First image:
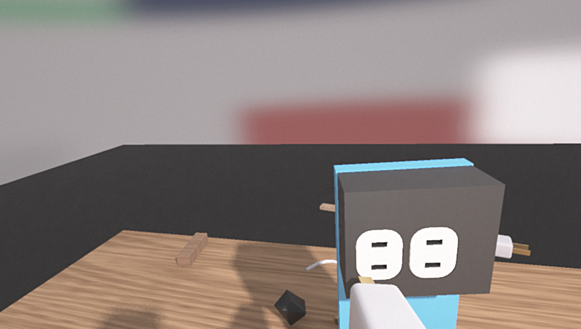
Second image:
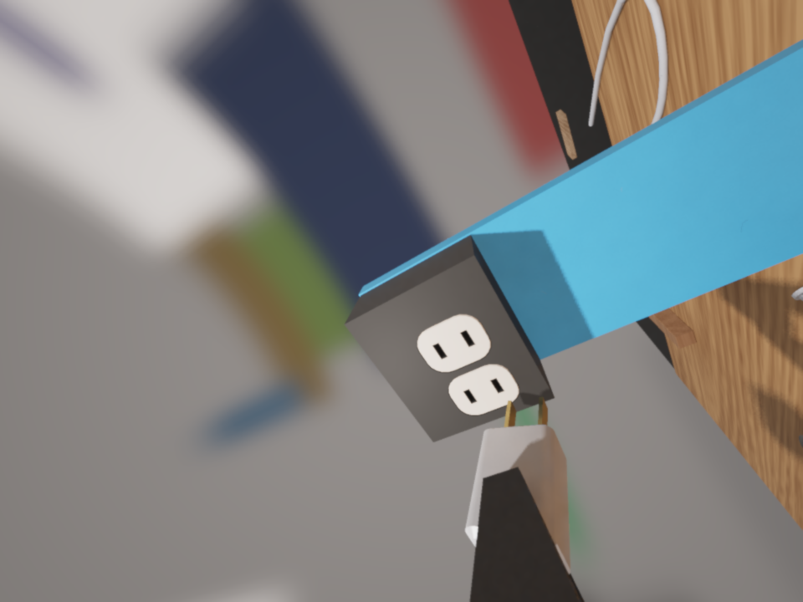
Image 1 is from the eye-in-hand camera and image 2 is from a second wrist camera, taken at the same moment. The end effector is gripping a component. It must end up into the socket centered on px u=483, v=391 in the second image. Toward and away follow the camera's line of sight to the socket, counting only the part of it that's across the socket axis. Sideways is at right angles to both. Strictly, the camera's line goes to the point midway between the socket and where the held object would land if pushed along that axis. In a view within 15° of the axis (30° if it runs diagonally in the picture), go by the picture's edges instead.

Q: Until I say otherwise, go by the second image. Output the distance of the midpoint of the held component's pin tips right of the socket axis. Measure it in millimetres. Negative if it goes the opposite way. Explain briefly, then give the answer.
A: Tip at [527, 403], socket at [483, 391]
Gap along the axis ≈ 6.4 mm
Pushed straight in, it lands at [524, 393]
Its miss has a component of 39.9 px right
Scale that way ≈ 2.41 px/mm
Offset = 39.9 / 2.41 = 16.6 mm
Answer: +16.6
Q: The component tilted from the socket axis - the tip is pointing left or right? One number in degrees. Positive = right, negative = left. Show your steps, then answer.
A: Tip at [527, 403]
30 mm back along its center line: [522, 468]
If it were straight, that would be at [544, 465]
The difference has a component of 22.2 px left
At about 3.09 px/mm, that's 22.2 / 3.09 = 7.2 mm
Its rear end leans asin(7.2 / 30) = 14° that way, so its tip points right
Answer: +14
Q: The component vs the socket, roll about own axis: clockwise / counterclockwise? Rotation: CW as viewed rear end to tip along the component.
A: clockwise
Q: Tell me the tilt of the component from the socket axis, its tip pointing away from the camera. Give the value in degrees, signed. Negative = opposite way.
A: -3
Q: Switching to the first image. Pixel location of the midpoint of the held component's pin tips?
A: [363, 290]
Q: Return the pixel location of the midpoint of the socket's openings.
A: [379, 256]
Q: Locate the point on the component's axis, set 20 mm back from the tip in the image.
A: [373, 311]
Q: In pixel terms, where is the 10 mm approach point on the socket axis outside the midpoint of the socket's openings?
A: [384, 268]
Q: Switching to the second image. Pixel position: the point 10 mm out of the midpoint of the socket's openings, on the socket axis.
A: [485, 407]
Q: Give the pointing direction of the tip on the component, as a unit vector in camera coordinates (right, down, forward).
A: [0.32, -0.51, 0.80]
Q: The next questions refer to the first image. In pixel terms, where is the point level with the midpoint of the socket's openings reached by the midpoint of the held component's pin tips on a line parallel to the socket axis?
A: [361, 281]
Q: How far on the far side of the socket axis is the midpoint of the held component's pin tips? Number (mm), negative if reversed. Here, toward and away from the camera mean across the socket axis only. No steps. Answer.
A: +11.6
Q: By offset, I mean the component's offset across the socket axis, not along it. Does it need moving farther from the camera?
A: No.
